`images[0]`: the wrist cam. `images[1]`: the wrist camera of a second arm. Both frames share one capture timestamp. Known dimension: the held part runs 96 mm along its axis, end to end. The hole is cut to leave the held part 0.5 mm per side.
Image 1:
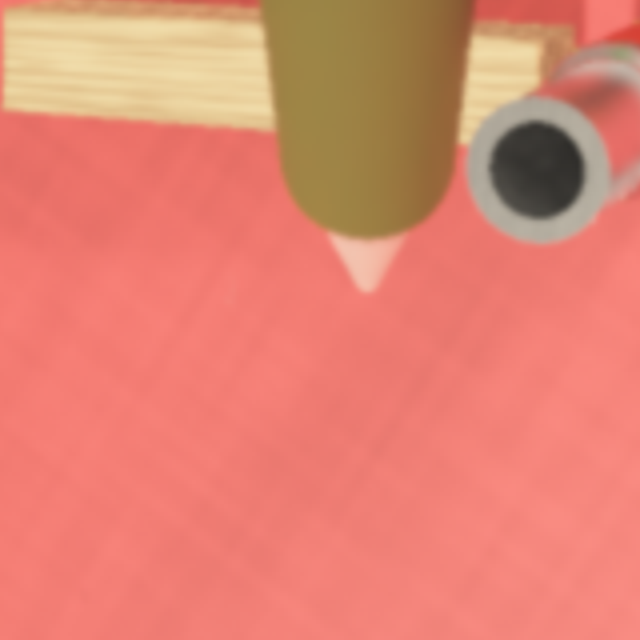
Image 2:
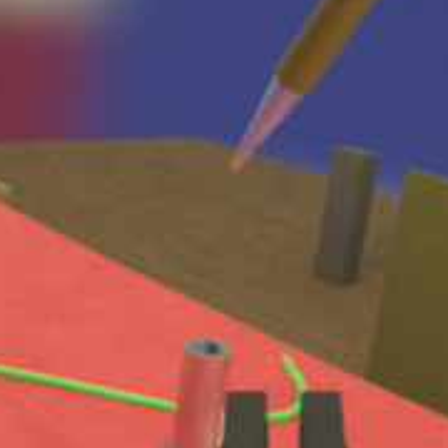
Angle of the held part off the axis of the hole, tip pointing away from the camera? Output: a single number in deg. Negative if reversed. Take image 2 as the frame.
22.1

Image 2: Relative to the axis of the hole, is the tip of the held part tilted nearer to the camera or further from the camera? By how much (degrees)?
22.1 deg further

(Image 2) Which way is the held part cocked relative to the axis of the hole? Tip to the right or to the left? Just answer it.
left

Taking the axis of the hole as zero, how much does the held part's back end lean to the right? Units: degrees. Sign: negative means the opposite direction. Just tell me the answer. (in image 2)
22.0
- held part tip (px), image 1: [368, 280]
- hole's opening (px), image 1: [537, 170]
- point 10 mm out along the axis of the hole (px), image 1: [515, 184]
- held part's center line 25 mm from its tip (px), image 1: [368, 200]
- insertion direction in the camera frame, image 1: [0.31, -0.05, 0.95]
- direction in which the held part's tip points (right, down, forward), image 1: [0.00, 0.38, 0.93]
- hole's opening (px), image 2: [207, 347]
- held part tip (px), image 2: [232, 169]
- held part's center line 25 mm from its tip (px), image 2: [273, 109]
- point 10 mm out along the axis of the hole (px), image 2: [211, 320]
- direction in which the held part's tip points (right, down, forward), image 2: [-0.51, 0.71, 0.48]
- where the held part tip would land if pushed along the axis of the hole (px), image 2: [207, 347]
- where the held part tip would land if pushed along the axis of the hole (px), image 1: [537, 171]
